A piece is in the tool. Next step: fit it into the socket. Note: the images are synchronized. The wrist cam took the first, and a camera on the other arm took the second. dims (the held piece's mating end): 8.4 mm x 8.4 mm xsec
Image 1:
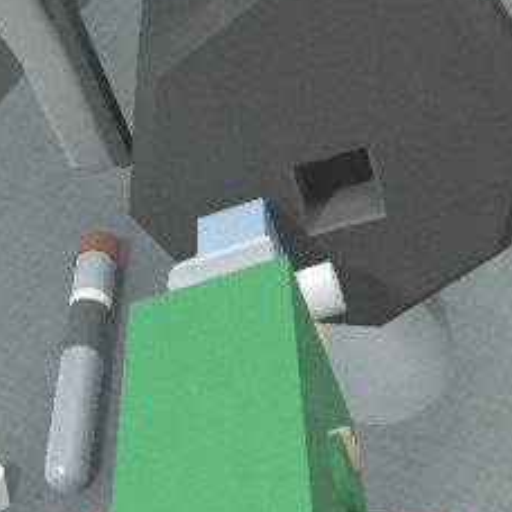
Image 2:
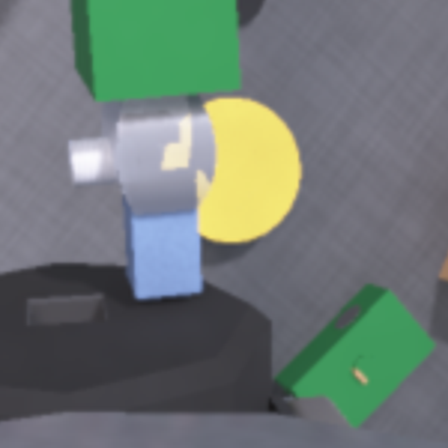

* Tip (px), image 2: [163, 285]
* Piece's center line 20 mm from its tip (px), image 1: [245, 328]
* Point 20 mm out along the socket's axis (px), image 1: [353, 286]

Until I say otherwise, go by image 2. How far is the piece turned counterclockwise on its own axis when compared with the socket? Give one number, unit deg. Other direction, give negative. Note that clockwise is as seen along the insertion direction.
3

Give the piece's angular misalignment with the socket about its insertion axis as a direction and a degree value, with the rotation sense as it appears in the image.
anticlockwise 3 deg

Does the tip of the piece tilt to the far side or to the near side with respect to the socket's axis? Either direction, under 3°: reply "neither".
neither

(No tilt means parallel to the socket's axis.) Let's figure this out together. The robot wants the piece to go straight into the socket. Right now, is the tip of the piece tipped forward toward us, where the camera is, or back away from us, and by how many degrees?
Back away from us, 2 degrees.
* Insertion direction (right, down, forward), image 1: [-0.03, -0.67, 0.75]
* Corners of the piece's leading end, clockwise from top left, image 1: [199, 218], [261, 198], [282, 251], [222, 270]
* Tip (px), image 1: [241, 234]
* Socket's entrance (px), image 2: [66, 309]
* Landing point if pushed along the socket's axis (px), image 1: [241, 226]
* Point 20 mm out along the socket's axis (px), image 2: [56, 158]

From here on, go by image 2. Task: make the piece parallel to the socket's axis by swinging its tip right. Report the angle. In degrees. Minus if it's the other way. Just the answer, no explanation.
0
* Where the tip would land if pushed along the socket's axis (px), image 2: [164, 299]
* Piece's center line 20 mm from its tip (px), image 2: [155, 135]
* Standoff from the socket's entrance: 2.0 mm
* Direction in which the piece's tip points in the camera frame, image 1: [-0.03, -0.64, 0.76]
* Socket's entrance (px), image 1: [338, 192]

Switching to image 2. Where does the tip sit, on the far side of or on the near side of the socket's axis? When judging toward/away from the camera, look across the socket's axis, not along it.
Far side

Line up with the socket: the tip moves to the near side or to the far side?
Near side

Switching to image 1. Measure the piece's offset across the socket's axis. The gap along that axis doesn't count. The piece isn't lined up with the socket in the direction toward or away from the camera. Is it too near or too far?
Too far

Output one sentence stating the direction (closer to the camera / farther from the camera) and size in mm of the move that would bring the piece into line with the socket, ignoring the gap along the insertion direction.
Move it 3.4 mm closer to the camera.
